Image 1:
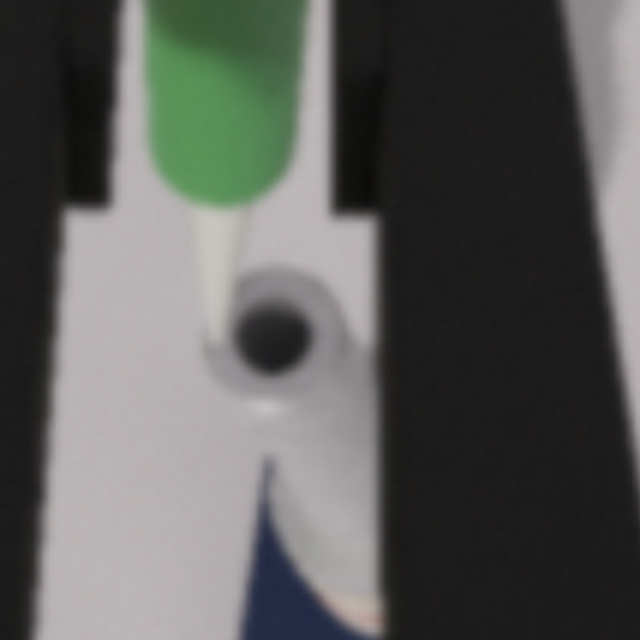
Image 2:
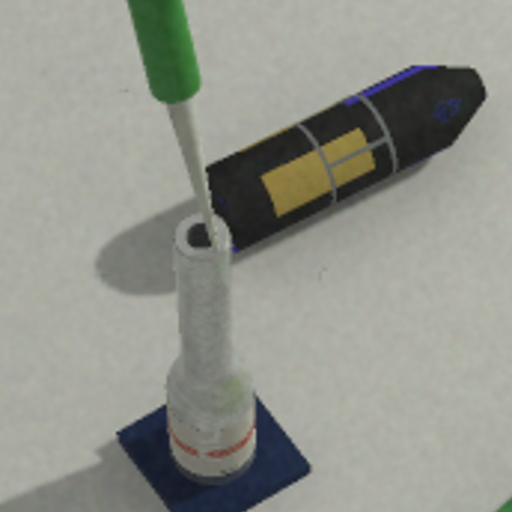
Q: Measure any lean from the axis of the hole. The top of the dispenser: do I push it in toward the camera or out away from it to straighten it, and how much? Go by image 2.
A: In toward the camera, 8 degrees

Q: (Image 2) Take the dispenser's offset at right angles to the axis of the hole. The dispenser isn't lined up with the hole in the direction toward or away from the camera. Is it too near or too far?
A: Too near

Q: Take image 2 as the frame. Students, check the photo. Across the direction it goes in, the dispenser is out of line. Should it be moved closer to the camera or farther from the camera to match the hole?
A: Farther

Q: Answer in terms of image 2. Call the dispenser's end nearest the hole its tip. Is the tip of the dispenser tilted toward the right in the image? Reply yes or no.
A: yes

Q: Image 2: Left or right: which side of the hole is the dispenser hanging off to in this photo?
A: right

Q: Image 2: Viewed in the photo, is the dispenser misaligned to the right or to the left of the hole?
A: Right
